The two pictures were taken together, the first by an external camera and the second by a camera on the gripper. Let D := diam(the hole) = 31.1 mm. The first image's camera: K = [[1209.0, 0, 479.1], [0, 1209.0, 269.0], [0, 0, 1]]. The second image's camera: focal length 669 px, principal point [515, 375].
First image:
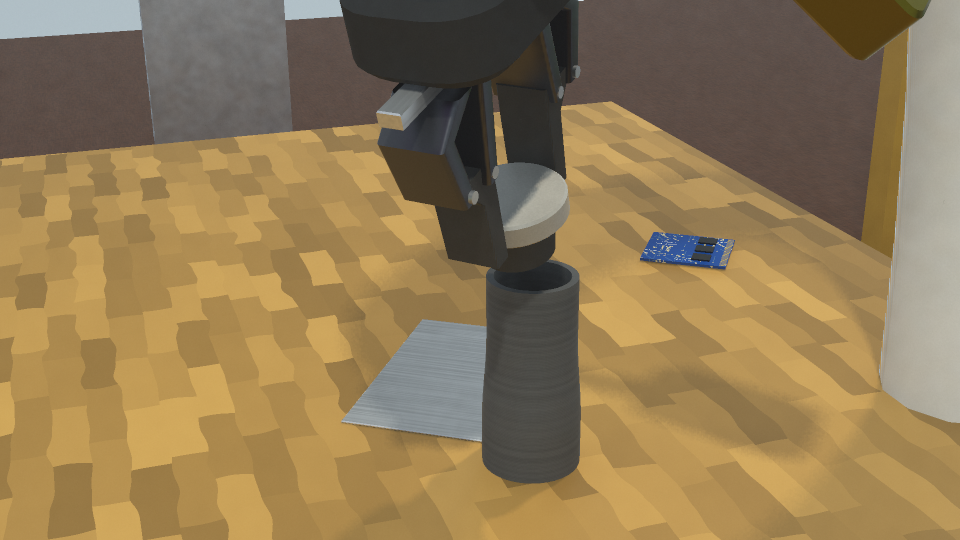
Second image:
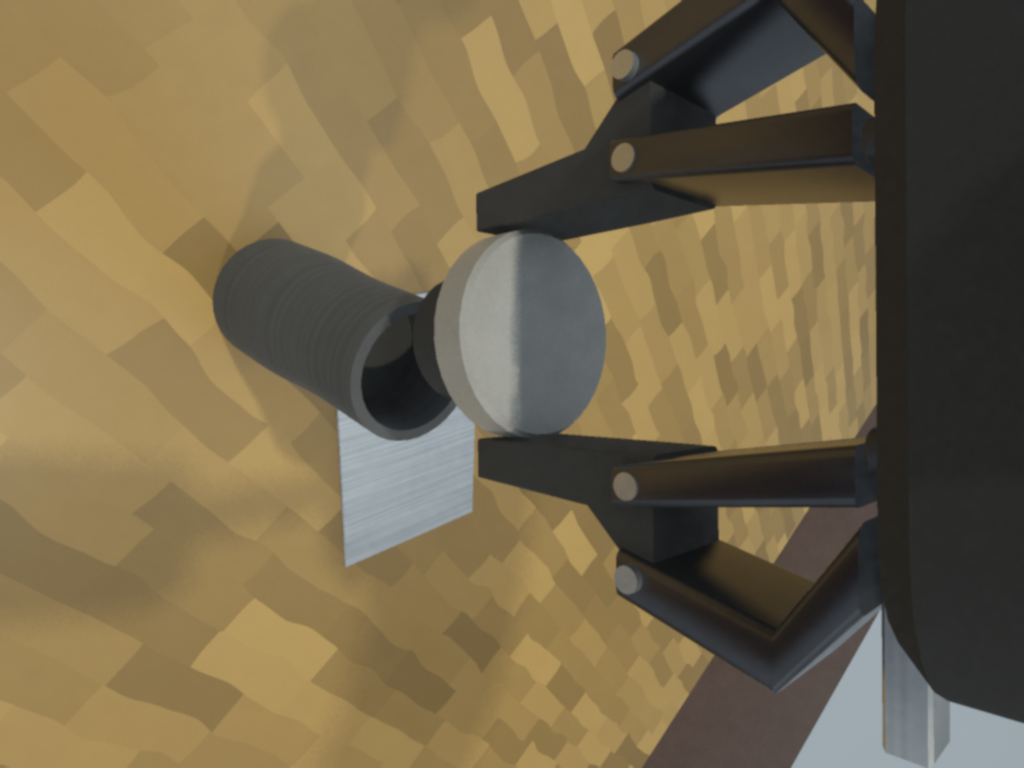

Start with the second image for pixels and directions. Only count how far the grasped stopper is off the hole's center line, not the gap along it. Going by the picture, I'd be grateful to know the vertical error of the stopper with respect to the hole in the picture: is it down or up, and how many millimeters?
Up, 12.3 mm

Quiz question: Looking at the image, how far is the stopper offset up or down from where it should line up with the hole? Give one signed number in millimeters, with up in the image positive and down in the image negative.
+12.3 mm

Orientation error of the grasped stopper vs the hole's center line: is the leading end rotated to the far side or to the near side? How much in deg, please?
Far side, 6.5°

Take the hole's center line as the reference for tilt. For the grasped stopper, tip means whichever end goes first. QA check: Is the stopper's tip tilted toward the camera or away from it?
The tip is tilted 6.5° away from the camera.

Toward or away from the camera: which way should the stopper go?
Away from the camera

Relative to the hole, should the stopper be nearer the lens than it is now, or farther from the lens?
Farther

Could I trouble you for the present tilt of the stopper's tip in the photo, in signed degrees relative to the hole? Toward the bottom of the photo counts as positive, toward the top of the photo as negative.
+16.7°

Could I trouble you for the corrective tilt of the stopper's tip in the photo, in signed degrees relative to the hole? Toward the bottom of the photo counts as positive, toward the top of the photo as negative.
-16.7°
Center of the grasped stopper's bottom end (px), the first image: [518, 248]
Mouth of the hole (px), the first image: [532, 275]
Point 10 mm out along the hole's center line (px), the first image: [532, 251]
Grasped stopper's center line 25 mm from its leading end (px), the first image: [509, 195]
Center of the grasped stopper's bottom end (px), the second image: [463, 339]
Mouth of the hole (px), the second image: [415, 372]
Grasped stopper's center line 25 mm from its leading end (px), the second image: [541, 334]
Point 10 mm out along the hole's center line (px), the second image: [439, 385]
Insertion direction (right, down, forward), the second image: [-0.67, -0.30, 0.68]
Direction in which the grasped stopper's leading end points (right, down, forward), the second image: [-0.70, 0.01, 0.72]
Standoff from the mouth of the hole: 15.7 mm
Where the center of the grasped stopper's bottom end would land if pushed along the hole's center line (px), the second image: [424, 322]
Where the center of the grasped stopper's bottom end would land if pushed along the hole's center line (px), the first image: [517, 286]
